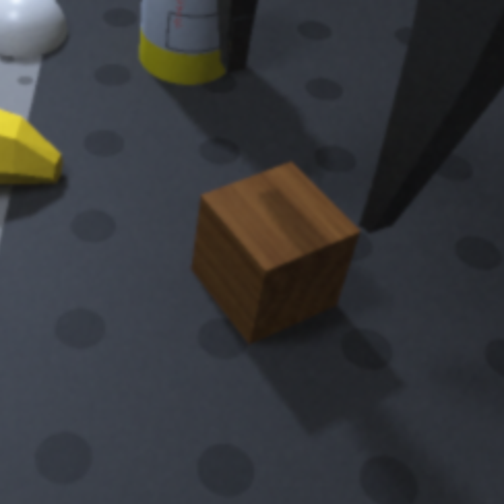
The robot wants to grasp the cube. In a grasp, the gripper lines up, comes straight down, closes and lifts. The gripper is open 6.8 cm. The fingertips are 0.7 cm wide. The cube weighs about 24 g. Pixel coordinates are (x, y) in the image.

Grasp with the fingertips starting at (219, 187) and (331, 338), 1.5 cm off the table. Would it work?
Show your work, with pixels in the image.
Way in: clear.
The fingers overlap it by 1.9 cm from their tips.
Width at the pads: 3.4 cm
Once gripped, the pads press on it about 5° from head-on.
Weight: about 24 g
Center of mass: (270, 251), 0.0 cm horizontally from the middle of where it's gripped
The pads can hold that.
Answer: Yes
